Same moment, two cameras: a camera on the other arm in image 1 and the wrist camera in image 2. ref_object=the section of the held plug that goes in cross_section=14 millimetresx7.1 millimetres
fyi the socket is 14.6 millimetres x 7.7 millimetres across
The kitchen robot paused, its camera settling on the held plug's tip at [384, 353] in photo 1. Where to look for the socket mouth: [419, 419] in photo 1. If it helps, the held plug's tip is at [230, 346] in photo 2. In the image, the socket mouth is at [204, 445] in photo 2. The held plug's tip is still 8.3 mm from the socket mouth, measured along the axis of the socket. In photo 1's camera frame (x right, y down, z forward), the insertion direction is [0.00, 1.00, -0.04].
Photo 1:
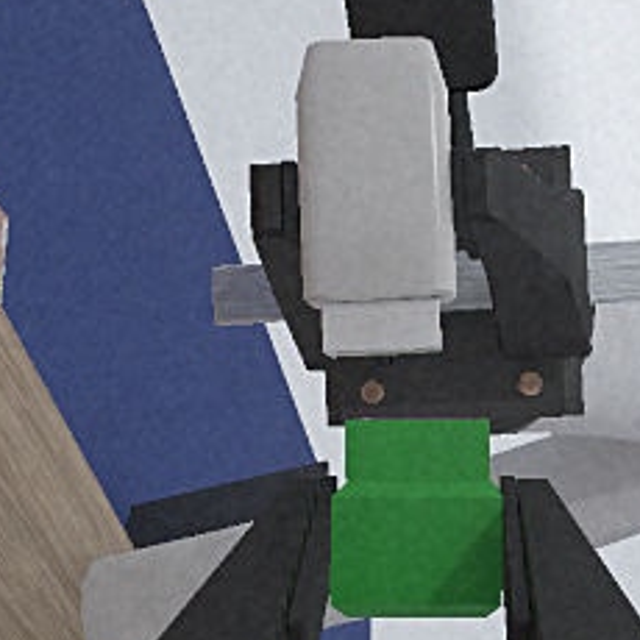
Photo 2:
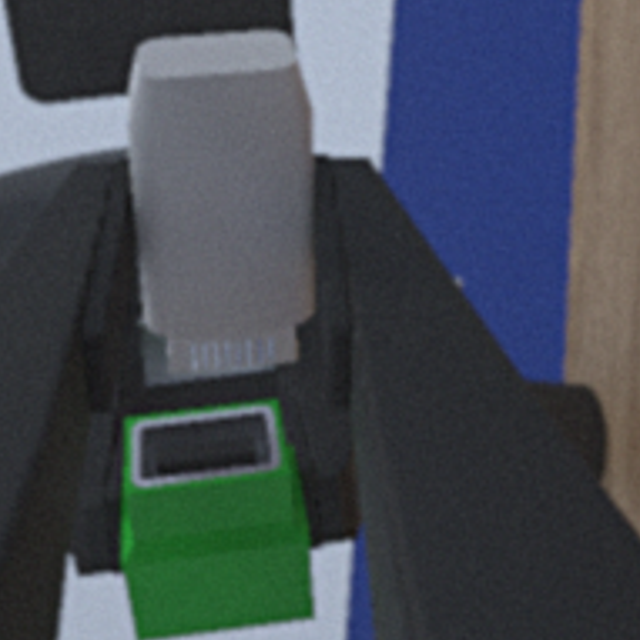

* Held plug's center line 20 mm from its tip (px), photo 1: [376, 191]
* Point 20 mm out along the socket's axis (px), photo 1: [419, 265]
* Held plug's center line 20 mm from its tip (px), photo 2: [223, 200]
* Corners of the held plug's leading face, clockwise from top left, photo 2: [167, 331], [287, 320], [296, 362], [169, 375]
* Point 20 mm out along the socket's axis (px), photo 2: [186, 304]
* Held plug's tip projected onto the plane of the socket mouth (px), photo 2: [236, 401]
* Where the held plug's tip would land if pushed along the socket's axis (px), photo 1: [383, 420]
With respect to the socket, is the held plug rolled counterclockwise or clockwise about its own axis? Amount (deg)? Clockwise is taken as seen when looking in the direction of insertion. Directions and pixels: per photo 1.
1° counterclockwise
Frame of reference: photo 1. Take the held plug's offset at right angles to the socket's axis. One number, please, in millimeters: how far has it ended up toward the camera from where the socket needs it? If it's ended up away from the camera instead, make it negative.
+5.7 mm
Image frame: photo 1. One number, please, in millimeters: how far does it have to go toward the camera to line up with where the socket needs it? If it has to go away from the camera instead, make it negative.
-5.7 mm
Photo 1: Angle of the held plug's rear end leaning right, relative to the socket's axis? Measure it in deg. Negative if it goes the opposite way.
-3
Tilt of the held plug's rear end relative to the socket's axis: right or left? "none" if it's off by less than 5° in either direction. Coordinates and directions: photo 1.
none
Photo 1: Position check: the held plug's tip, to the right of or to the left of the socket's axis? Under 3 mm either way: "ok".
Left
